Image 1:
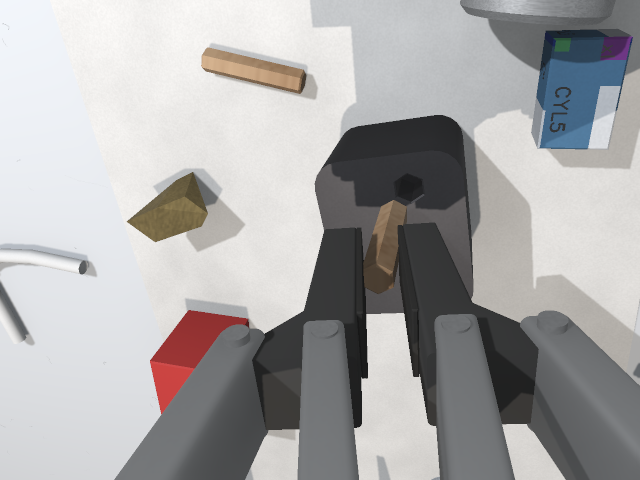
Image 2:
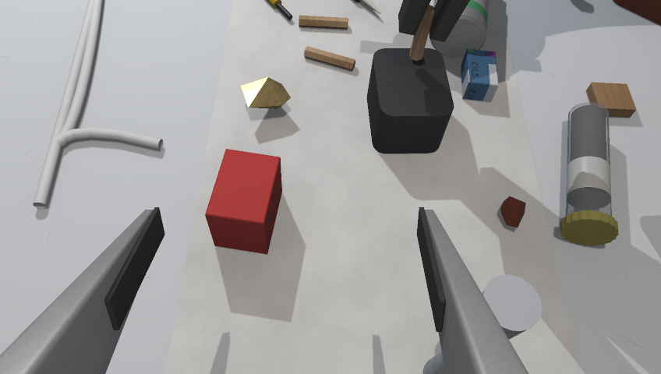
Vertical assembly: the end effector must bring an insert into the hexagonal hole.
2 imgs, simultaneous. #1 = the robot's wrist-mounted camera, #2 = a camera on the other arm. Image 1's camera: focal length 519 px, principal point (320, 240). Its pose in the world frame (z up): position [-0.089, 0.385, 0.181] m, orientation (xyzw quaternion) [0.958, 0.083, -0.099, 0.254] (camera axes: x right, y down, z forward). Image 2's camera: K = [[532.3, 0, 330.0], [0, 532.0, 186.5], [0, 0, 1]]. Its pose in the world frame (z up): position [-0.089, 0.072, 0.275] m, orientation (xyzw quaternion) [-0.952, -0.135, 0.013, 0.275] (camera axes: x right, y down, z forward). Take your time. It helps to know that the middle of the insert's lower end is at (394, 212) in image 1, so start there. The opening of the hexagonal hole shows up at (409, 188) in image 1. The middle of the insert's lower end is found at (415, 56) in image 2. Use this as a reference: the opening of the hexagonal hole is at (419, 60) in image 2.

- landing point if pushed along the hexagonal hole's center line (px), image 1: (396, 202)
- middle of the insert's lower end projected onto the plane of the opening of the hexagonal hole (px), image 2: (413, 65)
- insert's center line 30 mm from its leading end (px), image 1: (380, 266)

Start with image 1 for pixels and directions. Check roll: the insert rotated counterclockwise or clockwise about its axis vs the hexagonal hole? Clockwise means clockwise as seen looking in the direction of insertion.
clockwise

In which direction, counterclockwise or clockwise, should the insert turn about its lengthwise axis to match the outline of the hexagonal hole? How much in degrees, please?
counterclockwise, 6 degrees

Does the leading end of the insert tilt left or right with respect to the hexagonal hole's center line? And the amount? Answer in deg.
0 degrees
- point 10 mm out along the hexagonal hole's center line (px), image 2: (422, 48)
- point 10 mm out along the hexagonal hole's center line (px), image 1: (406, 202)

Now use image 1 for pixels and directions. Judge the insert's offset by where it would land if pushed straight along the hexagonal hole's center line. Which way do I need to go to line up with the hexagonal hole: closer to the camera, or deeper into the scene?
Closer to the camera.
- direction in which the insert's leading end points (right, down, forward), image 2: [-0.05, 0.53, 0.85]
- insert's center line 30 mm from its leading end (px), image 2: (425, 17)

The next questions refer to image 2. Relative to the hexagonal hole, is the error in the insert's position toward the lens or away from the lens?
Toward the lens
